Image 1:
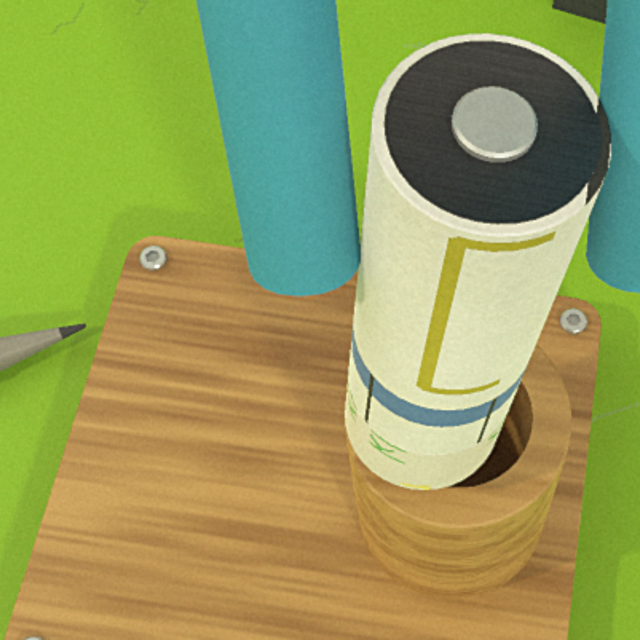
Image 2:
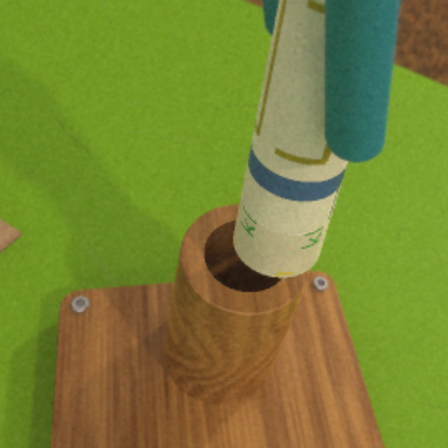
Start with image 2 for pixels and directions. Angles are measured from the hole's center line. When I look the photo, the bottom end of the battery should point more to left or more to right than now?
left
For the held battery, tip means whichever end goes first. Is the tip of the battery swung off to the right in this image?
Yes.
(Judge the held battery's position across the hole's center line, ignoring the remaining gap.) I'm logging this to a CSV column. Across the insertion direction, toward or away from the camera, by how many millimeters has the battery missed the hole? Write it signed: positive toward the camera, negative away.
2
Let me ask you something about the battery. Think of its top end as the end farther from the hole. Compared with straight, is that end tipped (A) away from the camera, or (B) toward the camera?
A
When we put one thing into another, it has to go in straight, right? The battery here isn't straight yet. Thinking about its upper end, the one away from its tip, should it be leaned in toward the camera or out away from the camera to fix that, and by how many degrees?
In toward the camera, 4 degrees.
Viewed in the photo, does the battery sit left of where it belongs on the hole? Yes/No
No
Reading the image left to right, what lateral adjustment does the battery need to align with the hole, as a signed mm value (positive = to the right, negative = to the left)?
-6 mm
